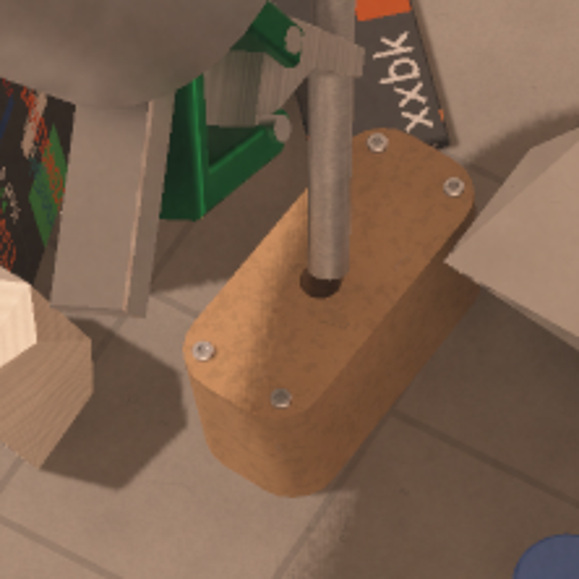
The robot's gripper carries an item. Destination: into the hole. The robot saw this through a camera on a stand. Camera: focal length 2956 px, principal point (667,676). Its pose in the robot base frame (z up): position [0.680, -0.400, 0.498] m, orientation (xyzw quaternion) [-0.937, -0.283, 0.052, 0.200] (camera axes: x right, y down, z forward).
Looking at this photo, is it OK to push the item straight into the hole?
No. Swing the item's top 9.0° to the left and 24.2° toward the viewer, pivoting on its leading end. Shift the item 1.7 mm to the left and 0.7 mm away from the viewer. Then slide it straight in.
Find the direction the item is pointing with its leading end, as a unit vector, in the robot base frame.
[0.17, -0.40, -0.90]
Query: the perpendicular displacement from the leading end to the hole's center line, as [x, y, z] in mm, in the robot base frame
[-1.7, -0.7, 0.0]
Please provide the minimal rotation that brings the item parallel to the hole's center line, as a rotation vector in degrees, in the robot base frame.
[24, 10, 0]
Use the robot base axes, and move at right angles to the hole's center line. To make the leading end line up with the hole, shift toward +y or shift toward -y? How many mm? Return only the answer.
-y, 0.7 mm
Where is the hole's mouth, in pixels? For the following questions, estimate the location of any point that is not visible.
(320,279)
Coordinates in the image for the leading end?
(328,267)
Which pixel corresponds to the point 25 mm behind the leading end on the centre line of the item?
(330,152)
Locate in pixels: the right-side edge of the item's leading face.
(349,267)
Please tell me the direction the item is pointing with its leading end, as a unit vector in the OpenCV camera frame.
[-0.09, 0.75, 0.65]
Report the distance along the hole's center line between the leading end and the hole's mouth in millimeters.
4.9 mm
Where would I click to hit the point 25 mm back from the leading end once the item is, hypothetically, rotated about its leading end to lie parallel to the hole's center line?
(315,194)
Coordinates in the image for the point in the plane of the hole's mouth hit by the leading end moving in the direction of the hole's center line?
(330,281)
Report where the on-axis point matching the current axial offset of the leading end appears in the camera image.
(318,266)
